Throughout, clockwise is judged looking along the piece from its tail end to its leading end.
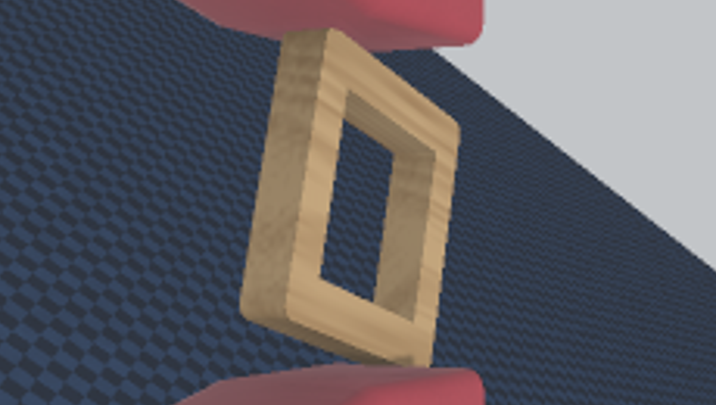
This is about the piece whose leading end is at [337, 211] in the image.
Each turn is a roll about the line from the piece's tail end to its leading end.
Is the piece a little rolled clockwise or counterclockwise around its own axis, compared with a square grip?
Clockwise
